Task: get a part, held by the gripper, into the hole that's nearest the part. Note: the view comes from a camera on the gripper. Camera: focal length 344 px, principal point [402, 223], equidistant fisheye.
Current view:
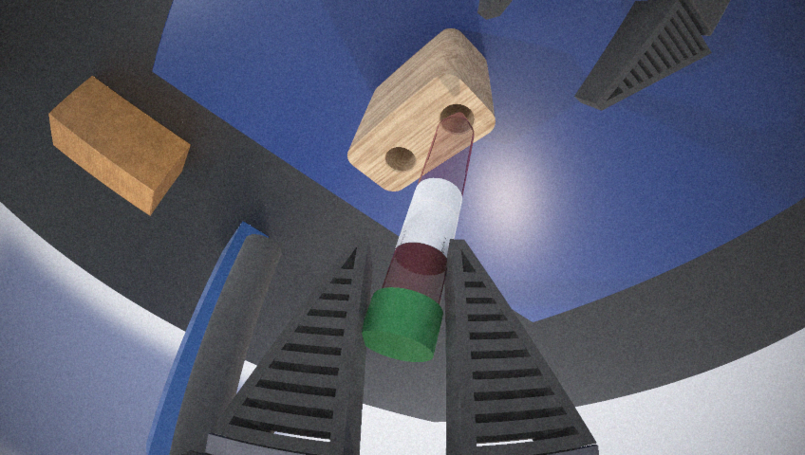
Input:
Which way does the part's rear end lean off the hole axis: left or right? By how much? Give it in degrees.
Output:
left, 7°
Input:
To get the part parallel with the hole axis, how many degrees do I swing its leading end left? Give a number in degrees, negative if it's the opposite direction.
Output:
7
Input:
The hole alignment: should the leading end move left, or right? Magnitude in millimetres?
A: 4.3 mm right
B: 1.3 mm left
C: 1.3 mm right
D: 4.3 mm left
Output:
B
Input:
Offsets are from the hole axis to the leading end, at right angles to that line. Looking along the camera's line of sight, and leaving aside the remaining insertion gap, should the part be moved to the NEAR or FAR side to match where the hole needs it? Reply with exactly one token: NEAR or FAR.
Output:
FAR
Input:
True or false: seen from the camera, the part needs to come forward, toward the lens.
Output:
False
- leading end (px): [459, 115]
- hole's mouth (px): [457, 119]
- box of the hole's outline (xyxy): [439, 104, 474, 133]
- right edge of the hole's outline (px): [474, 120]
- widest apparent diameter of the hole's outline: 35 px
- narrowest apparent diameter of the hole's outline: 29 px
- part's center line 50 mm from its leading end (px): [442, 181]
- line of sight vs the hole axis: 32°
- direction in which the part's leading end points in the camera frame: [0.26, -0.74, 0.62]
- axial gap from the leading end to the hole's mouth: 6.7 mm
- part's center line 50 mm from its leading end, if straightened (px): [457, 183]
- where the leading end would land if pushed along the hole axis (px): [459, 108]
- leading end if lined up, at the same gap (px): [456, 126]
